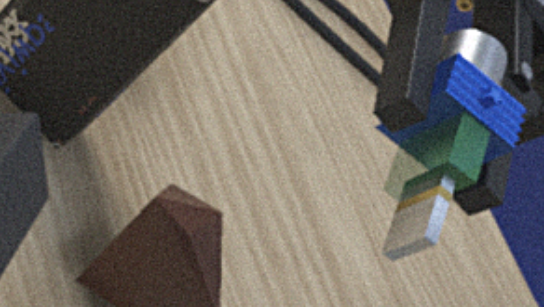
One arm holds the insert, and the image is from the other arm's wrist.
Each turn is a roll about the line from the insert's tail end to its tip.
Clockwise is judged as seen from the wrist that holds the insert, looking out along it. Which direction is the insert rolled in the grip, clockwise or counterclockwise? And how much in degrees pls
clockwise, 10°
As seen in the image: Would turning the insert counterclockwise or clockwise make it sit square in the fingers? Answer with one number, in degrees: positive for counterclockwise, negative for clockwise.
-10
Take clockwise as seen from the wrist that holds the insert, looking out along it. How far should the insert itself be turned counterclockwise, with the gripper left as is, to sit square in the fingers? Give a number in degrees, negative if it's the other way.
+10
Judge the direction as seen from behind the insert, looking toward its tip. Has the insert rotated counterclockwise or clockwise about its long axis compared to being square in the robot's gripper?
clockwise
